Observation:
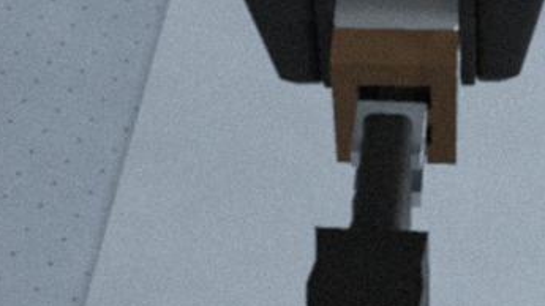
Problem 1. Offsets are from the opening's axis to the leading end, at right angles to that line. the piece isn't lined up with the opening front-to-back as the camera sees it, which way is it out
forward, toward the camera
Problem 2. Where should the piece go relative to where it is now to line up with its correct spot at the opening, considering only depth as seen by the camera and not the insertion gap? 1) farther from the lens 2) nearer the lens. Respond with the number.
1
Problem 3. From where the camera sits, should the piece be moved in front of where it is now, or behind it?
behind
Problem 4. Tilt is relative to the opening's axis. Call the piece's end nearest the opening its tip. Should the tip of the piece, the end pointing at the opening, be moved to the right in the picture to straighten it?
No
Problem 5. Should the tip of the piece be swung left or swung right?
It should be swung left.
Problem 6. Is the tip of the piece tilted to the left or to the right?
The tip is tilted to the right.
